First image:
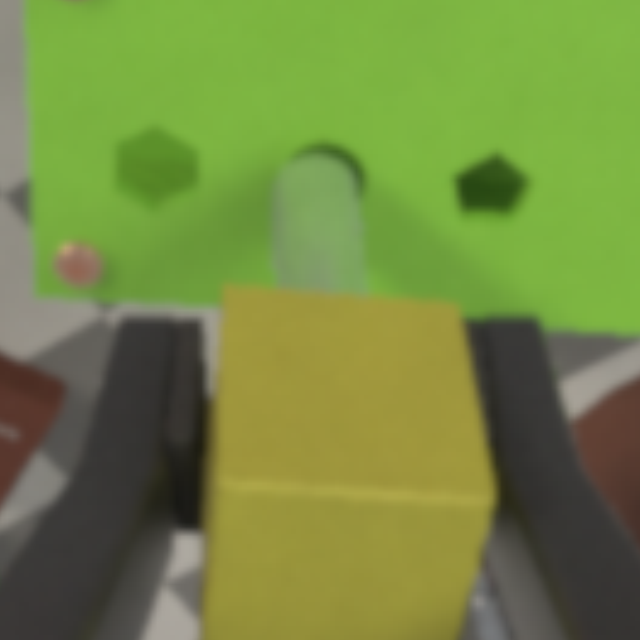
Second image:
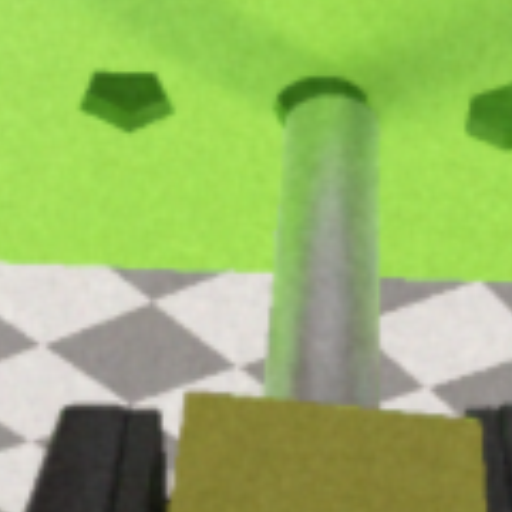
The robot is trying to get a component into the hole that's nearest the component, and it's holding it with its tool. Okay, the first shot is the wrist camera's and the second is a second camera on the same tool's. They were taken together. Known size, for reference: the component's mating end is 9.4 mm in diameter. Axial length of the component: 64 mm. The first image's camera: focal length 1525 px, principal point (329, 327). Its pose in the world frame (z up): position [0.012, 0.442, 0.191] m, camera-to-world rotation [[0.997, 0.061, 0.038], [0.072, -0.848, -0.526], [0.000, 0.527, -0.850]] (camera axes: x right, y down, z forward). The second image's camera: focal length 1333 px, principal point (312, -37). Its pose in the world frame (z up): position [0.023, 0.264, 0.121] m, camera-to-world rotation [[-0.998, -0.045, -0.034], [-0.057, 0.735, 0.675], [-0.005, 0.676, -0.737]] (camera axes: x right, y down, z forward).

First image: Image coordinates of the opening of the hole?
(324, 180)
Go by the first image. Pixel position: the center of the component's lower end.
(315, 191)
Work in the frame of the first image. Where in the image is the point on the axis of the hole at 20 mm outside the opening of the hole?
(323, 265)
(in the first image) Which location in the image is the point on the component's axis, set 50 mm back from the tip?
(332, 478)
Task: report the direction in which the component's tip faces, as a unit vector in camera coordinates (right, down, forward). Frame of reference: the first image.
[-0.04, -0.57, 0.82]
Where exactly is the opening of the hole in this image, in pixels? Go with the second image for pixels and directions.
(322, 108)
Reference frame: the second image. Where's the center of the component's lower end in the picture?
(332, 129)
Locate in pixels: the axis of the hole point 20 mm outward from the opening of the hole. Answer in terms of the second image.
(322, 280)
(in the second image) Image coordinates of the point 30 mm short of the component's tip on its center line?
(320, 402)
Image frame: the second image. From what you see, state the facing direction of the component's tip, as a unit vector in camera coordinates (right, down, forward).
[0.04, -0.63, 0.77]
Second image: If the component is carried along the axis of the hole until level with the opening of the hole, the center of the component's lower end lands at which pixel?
(332, 108)
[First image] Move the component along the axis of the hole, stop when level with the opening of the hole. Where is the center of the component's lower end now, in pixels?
(315, 180)
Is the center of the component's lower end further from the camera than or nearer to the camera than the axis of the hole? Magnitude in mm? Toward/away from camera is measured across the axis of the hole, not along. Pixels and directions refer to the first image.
0.0 mm
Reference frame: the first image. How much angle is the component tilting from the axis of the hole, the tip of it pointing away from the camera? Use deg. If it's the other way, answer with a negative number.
-3.1
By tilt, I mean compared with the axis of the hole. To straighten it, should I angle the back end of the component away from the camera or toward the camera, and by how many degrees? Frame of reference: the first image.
Toward the camera, 3.1 degrees
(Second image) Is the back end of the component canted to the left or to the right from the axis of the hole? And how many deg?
Left, 2.2 degrees
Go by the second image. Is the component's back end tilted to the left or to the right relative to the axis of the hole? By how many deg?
Left, 2.2 degrees
